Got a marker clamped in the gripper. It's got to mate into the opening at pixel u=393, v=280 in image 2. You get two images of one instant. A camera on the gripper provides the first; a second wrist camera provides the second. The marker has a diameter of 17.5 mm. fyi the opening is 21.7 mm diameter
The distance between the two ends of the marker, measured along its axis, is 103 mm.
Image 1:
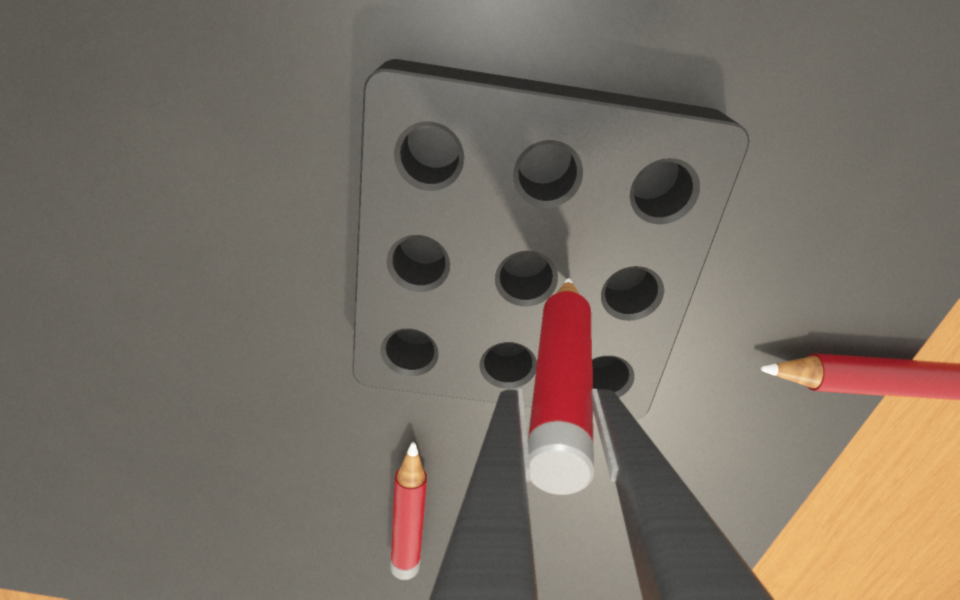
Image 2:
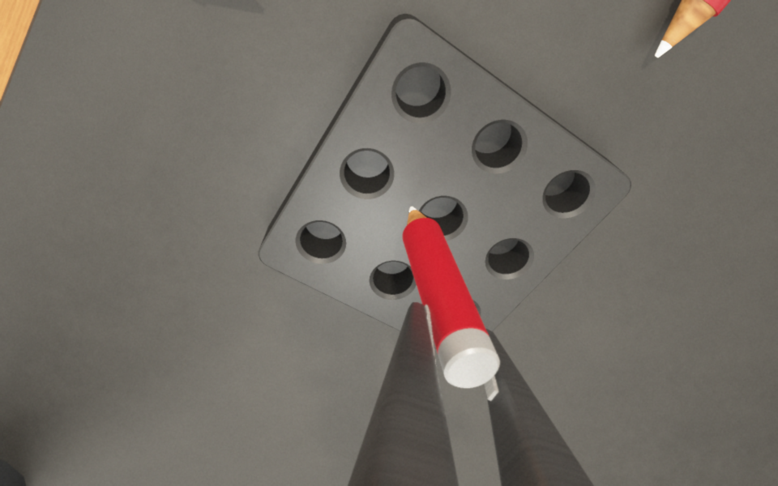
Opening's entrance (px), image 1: [548, 174]
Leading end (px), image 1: [568, 280]
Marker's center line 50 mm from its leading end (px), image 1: [564, 352]
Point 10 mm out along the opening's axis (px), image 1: [550, 183]
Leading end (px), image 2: [411, 208]
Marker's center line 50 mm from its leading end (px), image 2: [434, 269]
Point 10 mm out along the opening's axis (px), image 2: [393, 291]
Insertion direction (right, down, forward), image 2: [-0.03, -0.51, 0.86]
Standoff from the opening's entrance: 1.3 mm
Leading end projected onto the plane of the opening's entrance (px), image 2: [411, 207]
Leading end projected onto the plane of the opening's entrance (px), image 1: [568, 279]
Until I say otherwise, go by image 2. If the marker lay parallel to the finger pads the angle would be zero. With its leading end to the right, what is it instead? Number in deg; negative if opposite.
-9
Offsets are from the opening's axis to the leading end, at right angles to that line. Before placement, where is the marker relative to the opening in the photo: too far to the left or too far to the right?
It's too far to the right.
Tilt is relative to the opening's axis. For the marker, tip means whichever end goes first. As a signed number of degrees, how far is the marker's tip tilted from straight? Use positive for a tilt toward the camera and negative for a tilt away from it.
+3°
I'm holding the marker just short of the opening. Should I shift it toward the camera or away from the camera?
I should shift it away from the camera.
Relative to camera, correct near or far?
Far
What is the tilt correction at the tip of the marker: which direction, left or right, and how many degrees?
Right, 6°
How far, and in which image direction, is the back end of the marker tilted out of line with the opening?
6° to the right
